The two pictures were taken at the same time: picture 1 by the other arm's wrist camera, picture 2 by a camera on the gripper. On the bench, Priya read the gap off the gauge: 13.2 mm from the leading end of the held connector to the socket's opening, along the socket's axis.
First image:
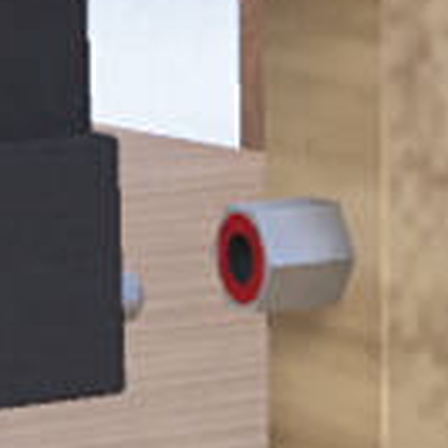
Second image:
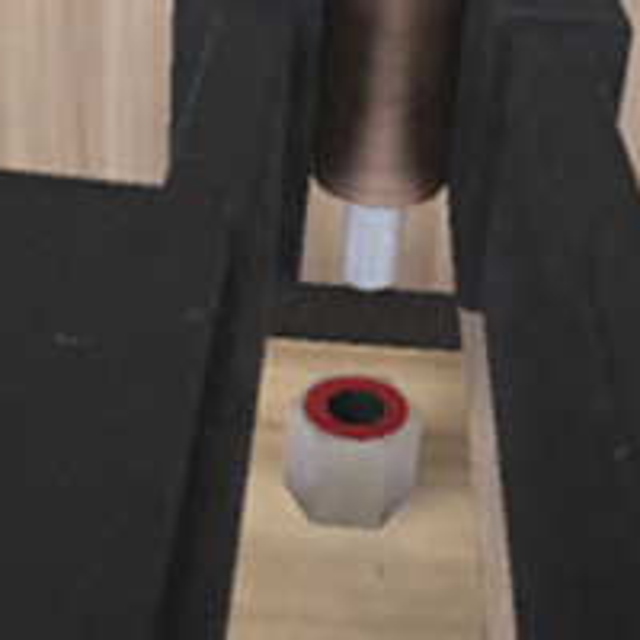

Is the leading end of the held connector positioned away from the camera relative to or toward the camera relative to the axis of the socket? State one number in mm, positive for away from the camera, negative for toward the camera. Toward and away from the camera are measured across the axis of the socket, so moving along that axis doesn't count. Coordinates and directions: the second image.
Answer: 2.8
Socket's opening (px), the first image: [240, 258]
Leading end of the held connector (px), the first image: [134, 295]
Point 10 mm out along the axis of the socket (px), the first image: [160, 267]
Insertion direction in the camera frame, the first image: [0.84, -0.16, 0.53]
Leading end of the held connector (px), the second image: [368, 278]
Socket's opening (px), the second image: [355, 407]
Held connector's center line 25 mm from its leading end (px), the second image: [392, 29]
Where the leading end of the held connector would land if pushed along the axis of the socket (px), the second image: [357, 389]
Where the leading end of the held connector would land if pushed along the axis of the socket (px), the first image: [240, 283]
